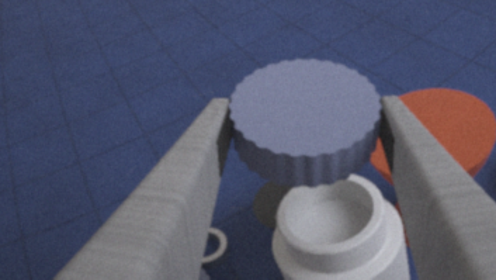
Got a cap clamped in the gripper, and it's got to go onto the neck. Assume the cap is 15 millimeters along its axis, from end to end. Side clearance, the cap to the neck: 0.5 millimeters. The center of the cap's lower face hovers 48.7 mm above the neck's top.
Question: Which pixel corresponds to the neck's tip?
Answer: (329, 210)
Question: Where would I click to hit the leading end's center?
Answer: (305, 134)
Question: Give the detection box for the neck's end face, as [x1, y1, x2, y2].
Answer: [278, 173, 381, 251]
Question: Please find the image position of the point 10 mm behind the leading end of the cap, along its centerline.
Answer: (305, 113)
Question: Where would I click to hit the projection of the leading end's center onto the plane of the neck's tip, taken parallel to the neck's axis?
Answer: (328, 215)
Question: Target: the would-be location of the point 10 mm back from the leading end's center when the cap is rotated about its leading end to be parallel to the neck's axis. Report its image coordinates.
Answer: (299, 113)
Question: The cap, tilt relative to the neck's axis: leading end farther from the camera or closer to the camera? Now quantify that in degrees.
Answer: 3.2° farther
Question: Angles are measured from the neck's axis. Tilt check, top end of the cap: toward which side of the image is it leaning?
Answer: Right
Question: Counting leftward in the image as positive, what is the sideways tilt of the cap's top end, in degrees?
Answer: -10.1°
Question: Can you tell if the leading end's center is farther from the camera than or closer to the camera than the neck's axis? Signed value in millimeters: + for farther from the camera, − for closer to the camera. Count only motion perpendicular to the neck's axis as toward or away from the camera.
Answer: -2.7
